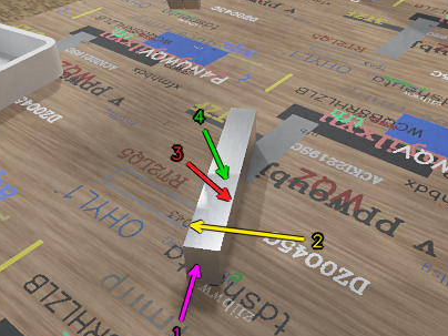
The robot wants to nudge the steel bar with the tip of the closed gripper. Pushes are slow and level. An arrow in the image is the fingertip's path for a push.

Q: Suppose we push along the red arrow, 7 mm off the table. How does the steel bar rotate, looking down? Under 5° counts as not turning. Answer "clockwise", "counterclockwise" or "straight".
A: straight
